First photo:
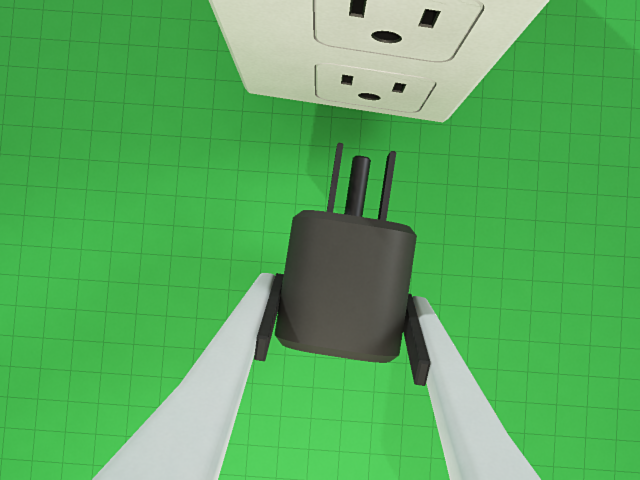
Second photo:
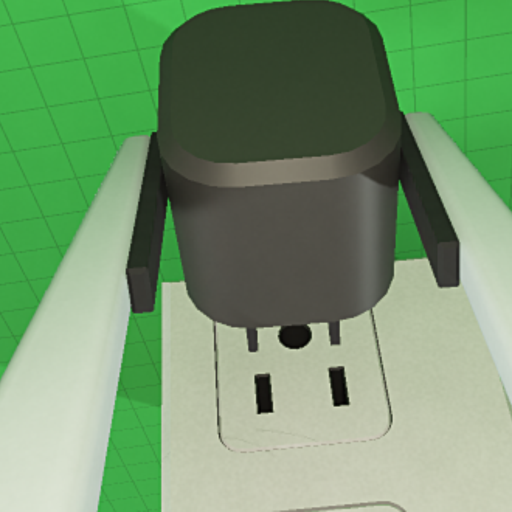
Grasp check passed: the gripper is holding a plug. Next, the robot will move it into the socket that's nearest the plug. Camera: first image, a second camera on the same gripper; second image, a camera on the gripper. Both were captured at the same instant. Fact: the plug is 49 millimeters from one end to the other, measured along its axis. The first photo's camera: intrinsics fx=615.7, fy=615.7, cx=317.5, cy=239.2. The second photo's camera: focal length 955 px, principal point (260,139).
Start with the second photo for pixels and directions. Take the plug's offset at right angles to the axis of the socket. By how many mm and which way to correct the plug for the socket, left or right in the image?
0.6 mm right

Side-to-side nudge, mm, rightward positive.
0.6 mm
